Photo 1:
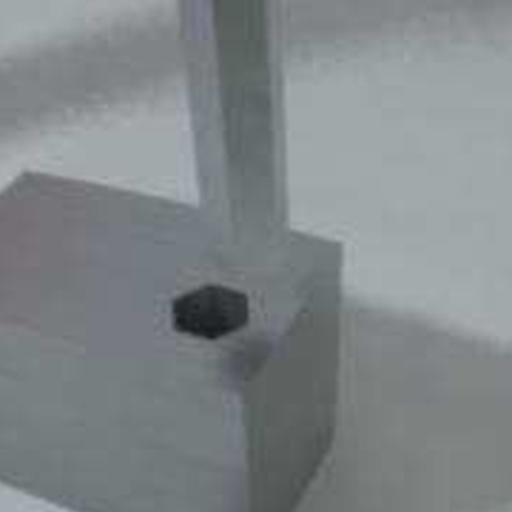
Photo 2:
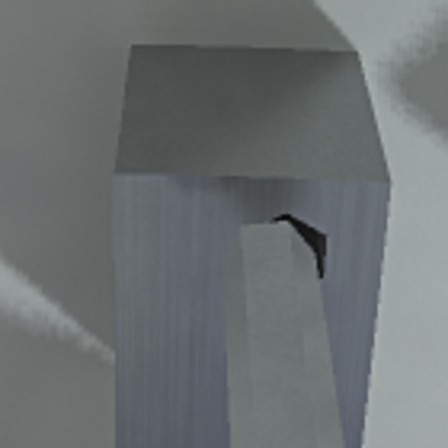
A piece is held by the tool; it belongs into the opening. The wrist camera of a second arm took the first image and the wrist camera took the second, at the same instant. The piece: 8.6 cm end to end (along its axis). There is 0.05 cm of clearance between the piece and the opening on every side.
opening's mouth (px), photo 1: [210, 311]
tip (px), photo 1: [248, 253]
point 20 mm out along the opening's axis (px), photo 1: [199, 202]
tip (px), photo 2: [268, 258]
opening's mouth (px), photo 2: [283, 255]
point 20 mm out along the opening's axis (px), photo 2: [291, 333]
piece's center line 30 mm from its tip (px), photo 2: [281, 390]
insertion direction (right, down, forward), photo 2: [-0.02, -0.67, 0.74]
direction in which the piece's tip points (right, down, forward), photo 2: [-0.03, -0.68, 0.74]
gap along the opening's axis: 11 mm
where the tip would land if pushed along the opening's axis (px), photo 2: [265, 220]
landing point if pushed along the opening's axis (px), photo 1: [251, 309]
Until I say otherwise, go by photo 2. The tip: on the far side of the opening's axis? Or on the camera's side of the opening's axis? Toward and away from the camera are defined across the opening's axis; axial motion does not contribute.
camera's side
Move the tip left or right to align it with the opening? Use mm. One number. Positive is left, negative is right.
-2
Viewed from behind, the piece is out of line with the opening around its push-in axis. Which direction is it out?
Clockwise
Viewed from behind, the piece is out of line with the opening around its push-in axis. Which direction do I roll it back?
Counterclockwise
